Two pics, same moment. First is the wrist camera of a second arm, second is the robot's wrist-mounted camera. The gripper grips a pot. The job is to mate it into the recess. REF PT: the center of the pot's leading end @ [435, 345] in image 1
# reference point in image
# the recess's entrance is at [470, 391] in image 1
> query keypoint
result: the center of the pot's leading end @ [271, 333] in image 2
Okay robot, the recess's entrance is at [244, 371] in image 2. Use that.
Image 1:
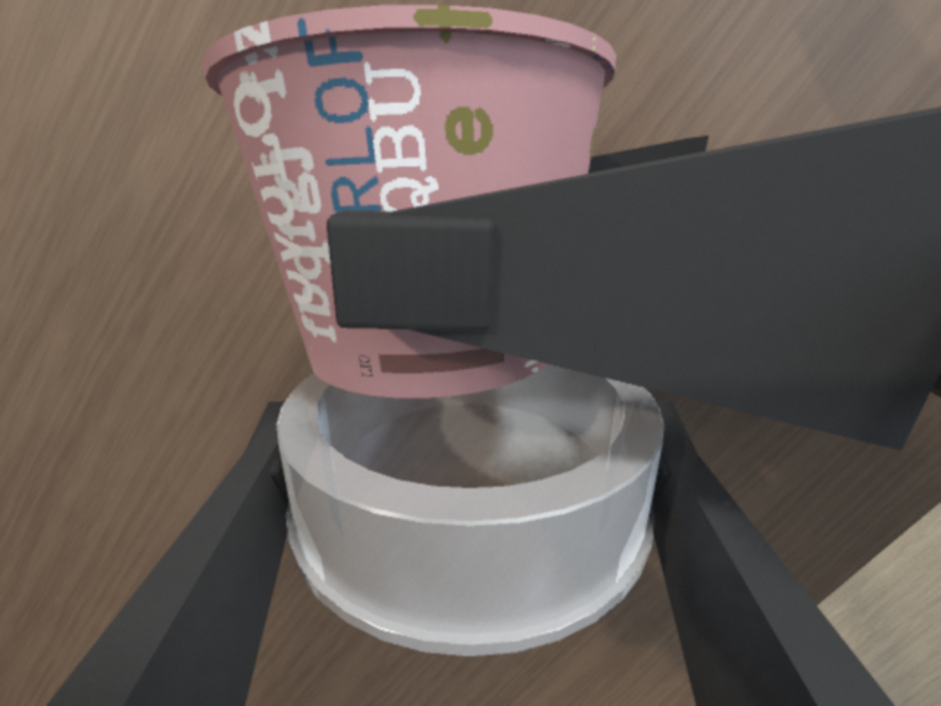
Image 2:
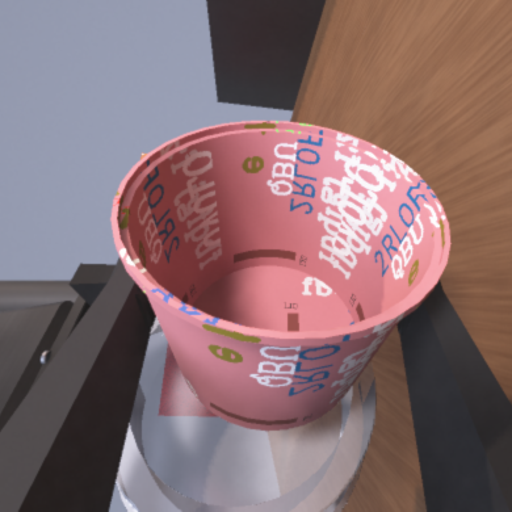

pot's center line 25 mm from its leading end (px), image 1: [427, 228]
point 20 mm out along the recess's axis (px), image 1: [470, 299]
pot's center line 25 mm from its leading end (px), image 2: [277, 275]
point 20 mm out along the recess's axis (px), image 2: [243, 332]
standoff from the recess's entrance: 7.7 mm
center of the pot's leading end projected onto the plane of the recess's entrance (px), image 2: [270, 347]
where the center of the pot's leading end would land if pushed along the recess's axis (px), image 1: [436, 376]
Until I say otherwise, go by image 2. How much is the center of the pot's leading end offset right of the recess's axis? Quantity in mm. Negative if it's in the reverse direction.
7.6
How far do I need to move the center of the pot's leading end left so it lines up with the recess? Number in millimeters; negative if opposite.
7.6
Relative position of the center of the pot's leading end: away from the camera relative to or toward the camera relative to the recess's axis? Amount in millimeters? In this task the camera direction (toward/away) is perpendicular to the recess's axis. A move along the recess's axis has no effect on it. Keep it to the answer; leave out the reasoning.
7.3 mm away
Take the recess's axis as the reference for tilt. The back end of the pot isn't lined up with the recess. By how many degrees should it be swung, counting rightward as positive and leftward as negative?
-2°
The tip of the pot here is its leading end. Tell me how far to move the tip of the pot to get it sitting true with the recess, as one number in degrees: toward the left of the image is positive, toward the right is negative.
-2°
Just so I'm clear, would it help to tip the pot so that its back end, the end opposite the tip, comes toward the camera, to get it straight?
Yes
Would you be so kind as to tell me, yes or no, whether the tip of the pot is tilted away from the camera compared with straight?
No
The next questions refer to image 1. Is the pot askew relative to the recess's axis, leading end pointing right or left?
right
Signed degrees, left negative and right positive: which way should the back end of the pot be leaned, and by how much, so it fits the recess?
+2°
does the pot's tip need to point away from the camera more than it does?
yes
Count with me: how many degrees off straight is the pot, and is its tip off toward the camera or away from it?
2 degrees, toward the camera.
